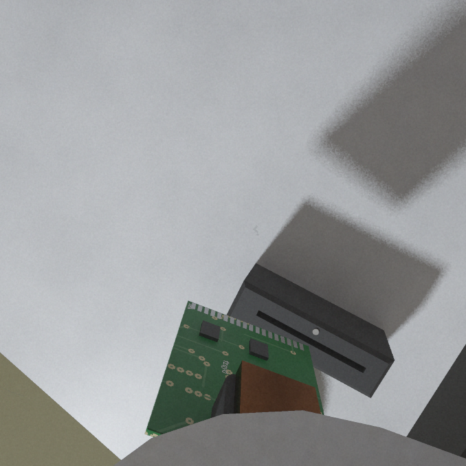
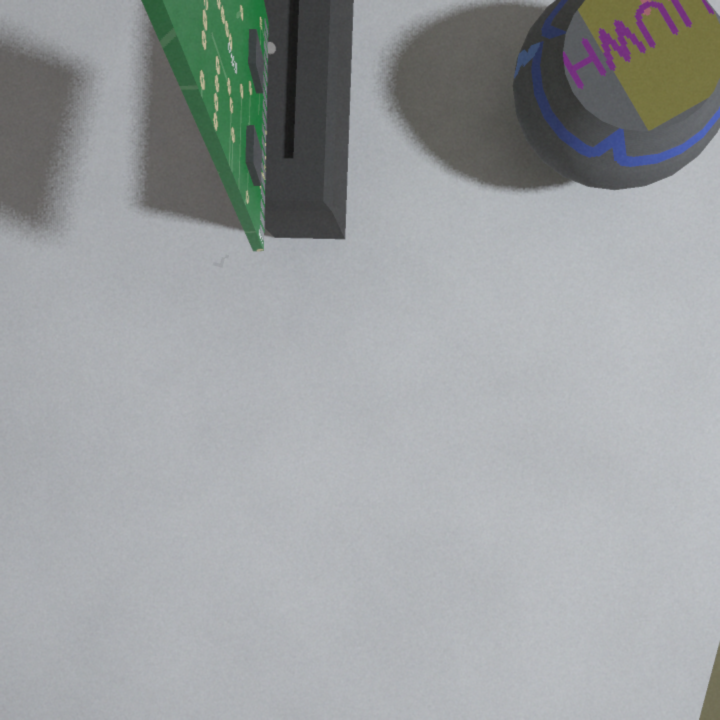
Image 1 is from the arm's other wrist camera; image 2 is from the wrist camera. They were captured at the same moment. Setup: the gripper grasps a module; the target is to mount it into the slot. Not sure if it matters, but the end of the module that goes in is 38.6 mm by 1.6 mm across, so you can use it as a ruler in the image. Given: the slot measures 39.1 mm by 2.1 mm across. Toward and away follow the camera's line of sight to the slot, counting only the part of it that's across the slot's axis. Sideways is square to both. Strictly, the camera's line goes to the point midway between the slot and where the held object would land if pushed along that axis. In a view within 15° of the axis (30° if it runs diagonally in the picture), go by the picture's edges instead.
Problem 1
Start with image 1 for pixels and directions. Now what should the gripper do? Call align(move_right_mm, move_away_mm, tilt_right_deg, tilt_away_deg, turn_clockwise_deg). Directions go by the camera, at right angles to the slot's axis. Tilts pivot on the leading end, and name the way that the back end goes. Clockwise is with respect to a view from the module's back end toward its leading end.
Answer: align(19.8, 5.9, -11, -6, 3)
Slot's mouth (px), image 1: [310, 341]
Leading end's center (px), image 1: [247, 325]
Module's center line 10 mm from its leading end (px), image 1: [247, 343]
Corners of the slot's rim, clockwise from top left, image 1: [258, 310], [366, 368], [363, 373], [255, 315]
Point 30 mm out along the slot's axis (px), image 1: [306, 386]
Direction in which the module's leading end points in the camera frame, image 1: [0.04, -0.29, 0.96]
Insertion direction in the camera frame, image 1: [0.20, -0.15, 0.97]
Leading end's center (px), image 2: [261, 133]
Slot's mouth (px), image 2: [291, 48]
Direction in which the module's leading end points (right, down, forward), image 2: [0.01, 0.21, 0.98]
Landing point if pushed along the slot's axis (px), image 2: [280, 164]
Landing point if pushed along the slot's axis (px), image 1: [256, 308]

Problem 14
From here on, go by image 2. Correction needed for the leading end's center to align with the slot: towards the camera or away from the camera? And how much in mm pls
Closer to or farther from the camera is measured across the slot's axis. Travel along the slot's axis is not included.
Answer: 17.9 mm away

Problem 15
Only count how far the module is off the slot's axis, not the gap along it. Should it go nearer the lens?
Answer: No

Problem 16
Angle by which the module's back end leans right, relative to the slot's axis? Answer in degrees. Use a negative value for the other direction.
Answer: 8

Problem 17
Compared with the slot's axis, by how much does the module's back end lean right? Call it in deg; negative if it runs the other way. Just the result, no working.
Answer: 8
